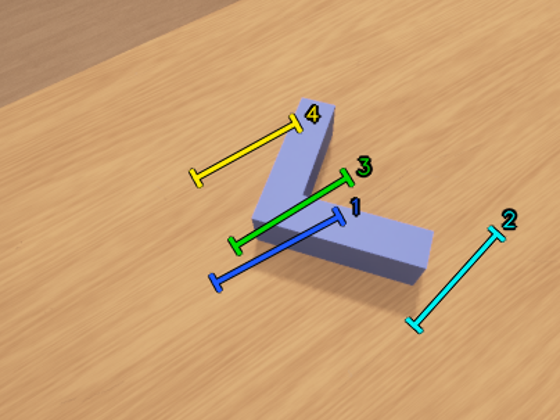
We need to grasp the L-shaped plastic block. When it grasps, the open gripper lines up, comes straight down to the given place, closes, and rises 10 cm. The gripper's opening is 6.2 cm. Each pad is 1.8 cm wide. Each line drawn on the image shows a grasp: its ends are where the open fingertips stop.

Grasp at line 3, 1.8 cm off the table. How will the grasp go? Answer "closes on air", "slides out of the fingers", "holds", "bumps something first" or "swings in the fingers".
holds
